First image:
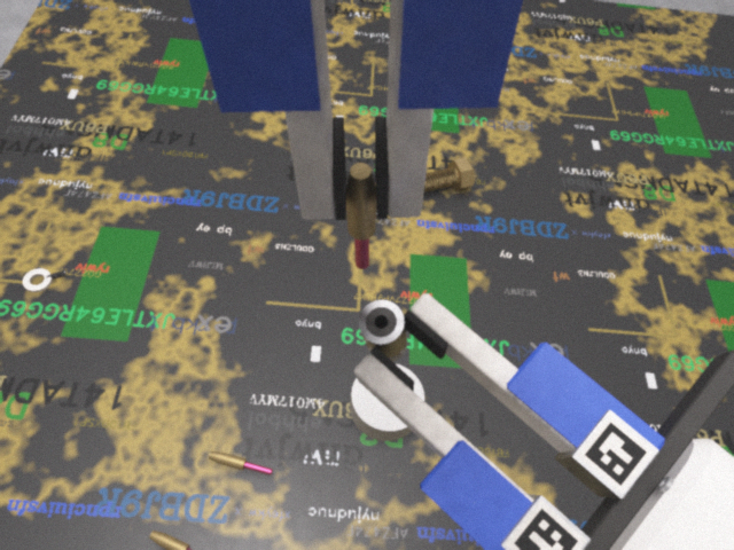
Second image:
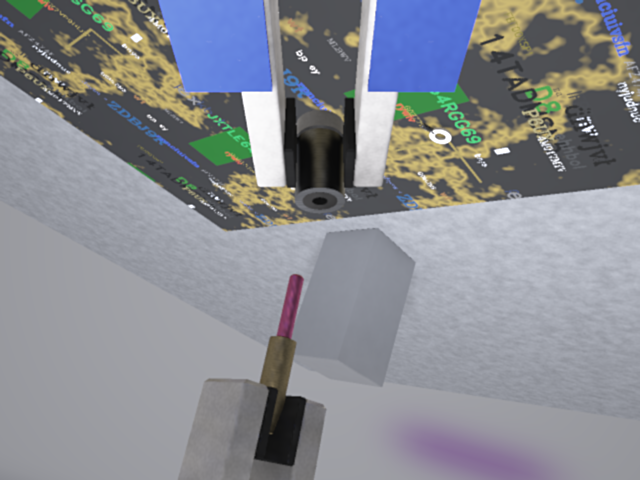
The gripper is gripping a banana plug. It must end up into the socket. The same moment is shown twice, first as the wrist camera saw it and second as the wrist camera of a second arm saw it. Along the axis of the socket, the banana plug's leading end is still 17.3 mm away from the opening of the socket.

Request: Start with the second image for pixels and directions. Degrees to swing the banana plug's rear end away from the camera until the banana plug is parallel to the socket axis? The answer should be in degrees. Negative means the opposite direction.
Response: -2.5

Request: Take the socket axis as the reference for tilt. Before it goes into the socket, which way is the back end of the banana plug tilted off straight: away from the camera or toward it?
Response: The back end is tilted 2.5° away from the camera.

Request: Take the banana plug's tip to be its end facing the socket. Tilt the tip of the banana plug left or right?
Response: Left

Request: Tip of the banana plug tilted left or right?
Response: Right

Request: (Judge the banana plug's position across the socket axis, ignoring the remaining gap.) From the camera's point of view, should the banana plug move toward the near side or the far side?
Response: Toward the near side.
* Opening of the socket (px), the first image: (381, 321)
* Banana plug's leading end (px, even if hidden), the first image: (362, 264)
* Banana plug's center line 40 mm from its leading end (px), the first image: (360, 173)
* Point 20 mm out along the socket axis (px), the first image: (375, 301)
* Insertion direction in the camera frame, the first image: [0.10, 0.35, 0.93]
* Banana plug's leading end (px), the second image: (297, 275)
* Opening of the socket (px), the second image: (319, 201)
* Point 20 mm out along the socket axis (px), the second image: (319, 269)
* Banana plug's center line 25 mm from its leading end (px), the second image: (277, 366)
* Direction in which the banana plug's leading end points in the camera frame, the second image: [0.19, -0.90, 0.40]
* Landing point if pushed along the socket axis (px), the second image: (298, 220)
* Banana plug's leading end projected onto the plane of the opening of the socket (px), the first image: (368, 284)

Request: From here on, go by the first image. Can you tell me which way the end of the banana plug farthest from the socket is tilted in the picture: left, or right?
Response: Right

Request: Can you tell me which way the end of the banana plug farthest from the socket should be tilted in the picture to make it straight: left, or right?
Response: Left

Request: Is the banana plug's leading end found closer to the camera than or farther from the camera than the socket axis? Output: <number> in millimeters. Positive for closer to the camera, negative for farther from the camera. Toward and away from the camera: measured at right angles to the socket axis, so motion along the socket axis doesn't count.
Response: -12.5

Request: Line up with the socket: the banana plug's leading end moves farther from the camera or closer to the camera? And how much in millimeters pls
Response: Closer, 12.5 mm
